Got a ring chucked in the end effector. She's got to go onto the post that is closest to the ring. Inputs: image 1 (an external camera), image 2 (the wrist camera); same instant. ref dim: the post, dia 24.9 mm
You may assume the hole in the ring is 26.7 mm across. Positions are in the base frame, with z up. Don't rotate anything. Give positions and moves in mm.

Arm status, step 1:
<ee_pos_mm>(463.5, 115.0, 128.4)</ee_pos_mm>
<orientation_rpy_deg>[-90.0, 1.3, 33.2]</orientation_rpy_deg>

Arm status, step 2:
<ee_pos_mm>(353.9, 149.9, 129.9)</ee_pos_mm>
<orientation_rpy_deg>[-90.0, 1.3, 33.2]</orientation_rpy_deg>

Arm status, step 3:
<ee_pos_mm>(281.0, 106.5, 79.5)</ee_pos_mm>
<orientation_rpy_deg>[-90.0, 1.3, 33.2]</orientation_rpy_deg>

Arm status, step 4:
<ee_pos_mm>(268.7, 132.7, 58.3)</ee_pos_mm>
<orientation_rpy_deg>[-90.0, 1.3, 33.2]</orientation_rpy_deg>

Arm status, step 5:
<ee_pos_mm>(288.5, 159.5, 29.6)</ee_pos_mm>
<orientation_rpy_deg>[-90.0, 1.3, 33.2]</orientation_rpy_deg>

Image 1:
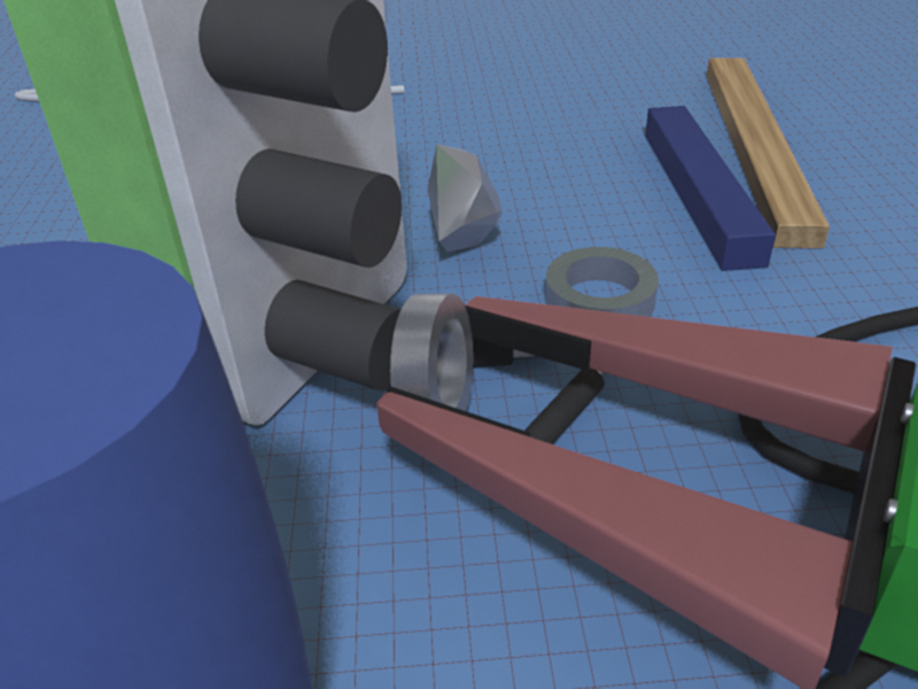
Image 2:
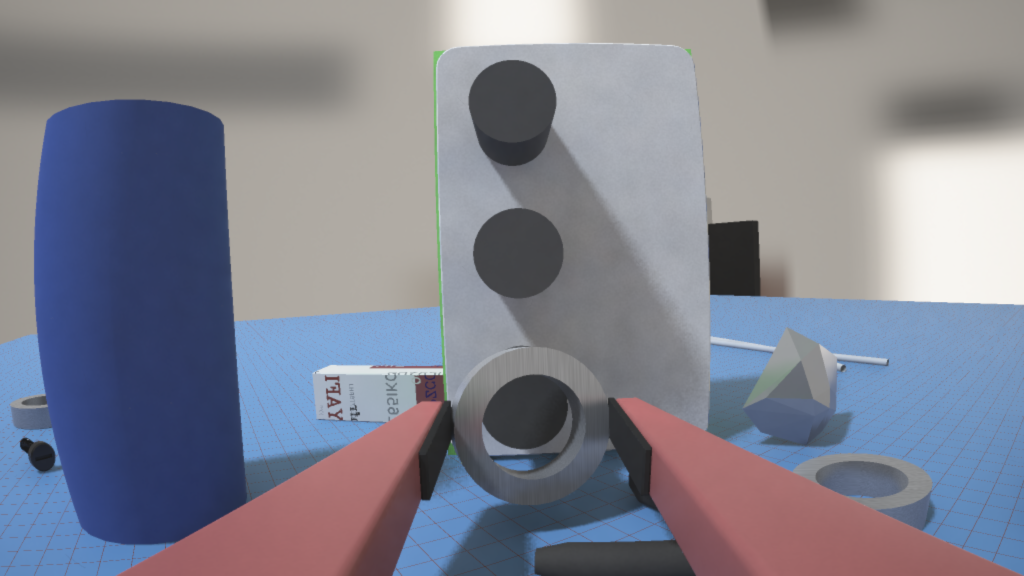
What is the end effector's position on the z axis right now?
29.6

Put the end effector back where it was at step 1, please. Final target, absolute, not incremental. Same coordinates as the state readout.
(463.5, 115.0, 128.4)
